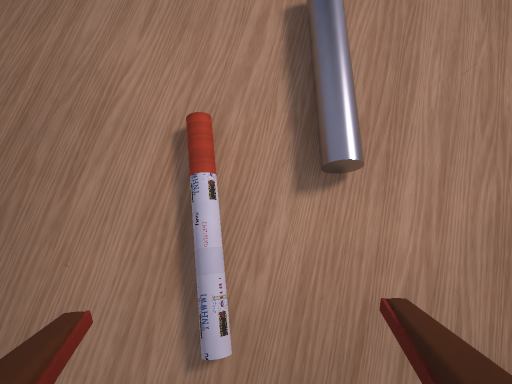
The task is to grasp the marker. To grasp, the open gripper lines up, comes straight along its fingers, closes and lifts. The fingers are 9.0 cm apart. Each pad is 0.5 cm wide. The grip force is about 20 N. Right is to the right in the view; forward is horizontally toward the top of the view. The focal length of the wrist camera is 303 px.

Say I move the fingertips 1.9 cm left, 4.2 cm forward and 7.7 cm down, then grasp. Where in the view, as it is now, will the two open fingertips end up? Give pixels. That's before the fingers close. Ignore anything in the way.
[136, 222] and [288, 216]

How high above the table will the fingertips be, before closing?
0.7 cm

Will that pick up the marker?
Yes.

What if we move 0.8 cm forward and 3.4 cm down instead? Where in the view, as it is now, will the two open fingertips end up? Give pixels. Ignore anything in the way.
[135, 285] and [346, 276]

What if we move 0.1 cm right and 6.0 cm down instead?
[156, 300] and [334, 292]

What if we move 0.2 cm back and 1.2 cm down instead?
[109, 318] and [366, 307]
